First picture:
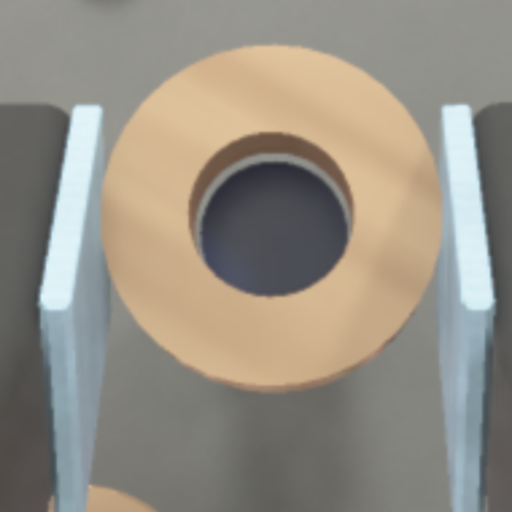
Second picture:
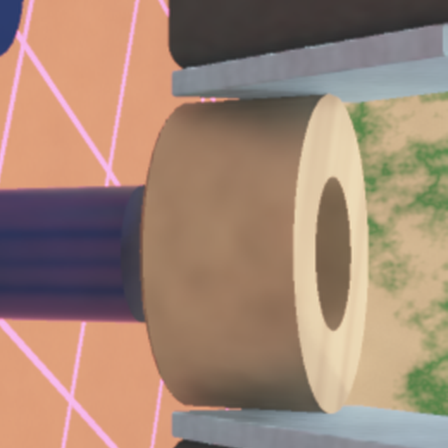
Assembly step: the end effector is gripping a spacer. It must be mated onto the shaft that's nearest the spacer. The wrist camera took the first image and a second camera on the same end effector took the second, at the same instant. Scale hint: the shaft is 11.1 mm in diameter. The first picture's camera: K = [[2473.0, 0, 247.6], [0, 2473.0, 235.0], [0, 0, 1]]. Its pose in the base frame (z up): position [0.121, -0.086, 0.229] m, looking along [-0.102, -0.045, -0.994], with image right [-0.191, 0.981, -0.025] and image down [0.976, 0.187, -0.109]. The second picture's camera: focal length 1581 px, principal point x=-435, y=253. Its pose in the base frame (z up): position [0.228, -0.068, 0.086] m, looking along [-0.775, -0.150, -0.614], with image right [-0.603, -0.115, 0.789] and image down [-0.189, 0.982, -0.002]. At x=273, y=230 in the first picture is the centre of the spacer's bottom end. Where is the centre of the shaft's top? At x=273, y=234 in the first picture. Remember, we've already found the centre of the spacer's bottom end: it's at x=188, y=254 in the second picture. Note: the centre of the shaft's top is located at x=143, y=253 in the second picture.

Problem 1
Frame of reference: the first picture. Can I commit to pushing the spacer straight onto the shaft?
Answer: Yes. It's lined up and straight, so push it straight on.
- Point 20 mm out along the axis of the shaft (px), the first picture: x=269, y=201
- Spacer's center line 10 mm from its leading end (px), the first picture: x=271, y=215
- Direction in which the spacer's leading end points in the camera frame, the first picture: [0.03, 0.11, 0.99]
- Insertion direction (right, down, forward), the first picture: [0.02, 0.11, 0.99]
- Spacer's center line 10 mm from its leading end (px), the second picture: x=326, y=253
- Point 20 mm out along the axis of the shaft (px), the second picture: x=424, y=253
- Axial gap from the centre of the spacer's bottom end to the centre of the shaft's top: 3.5 mm
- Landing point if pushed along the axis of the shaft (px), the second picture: x=143, y=254
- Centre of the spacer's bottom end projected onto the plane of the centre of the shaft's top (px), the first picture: x=274, y=236
